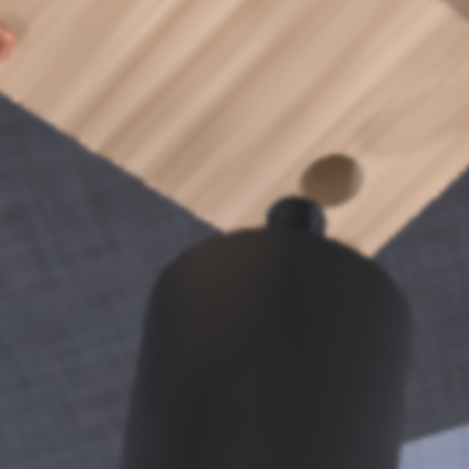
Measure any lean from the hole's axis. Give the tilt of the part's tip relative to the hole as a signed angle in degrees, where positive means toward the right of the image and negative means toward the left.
+16°
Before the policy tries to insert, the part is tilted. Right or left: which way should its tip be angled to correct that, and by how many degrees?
Left, 16 degrees
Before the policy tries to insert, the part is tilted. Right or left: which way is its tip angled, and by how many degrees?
Right, 16 degrees
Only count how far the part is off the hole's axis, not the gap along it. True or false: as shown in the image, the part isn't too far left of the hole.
False
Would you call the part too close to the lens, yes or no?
Yes
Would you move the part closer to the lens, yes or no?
No
